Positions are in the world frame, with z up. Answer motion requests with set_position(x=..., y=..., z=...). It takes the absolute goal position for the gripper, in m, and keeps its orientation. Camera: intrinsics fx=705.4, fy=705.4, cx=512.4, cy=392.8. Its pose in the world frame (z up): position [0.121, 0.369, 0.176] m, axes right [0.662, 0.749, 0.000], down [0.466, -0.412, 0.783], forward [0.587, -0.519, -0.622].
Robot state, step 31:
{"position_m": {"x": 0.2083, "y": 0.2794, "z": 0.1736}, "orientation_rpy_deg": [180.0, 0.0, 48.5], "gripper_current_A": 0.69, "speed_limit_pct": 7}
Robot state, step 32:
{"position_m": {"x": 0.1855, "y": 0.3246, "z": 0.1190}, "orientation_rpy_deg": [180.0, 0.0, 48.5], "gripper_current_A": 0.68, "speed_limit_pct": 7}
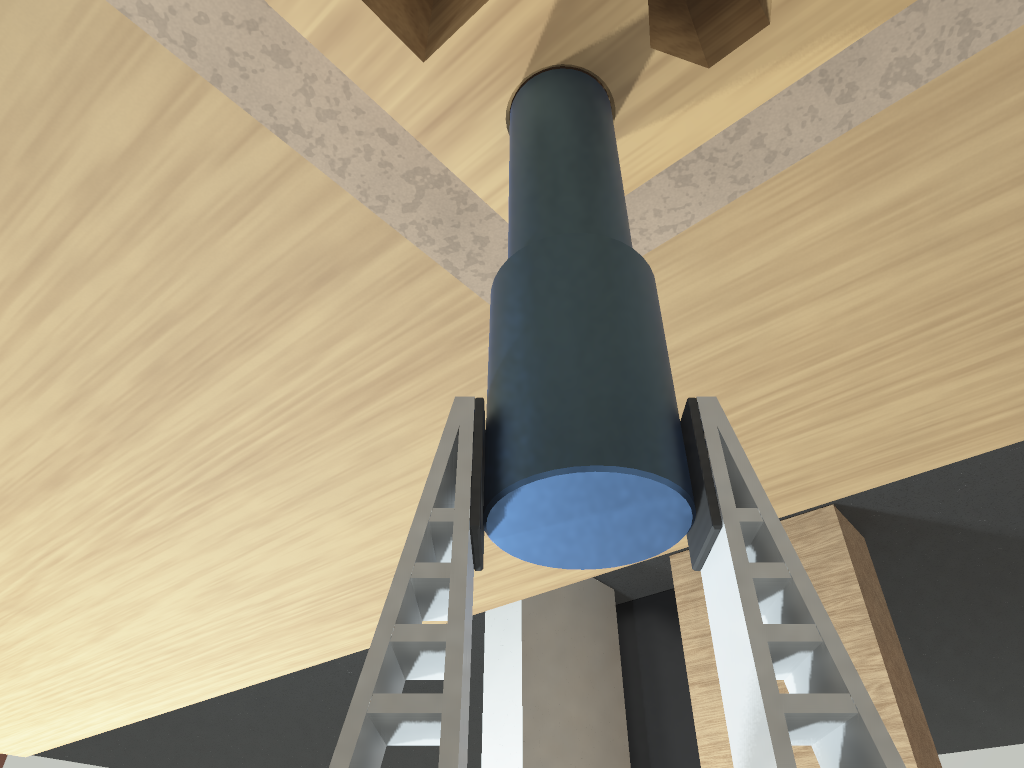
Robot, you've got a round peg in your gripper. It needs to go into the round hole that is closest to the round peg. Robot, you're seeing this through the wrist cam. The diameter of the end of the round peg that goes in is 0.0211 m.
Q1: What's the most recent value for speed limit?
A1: 7%

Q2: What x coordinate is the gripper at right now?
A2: 0.1855 m
